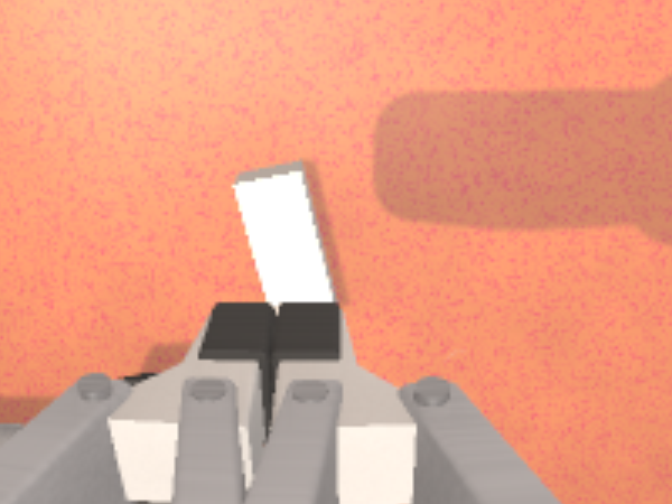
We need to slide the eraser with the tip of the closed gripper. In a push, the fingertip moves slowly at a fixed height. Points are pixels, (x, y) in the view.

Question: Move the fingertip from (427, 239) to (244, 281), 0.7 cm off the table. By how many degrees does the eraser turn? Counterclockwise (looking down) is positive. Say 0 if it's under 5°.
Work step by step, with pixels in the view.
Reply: In the view, it goes mostly left.
The center of mass is at (288, 247).
The push's line passes below the center of mass.
Pushing left, below the center of mass, turns it clockwise.
Answer: -42
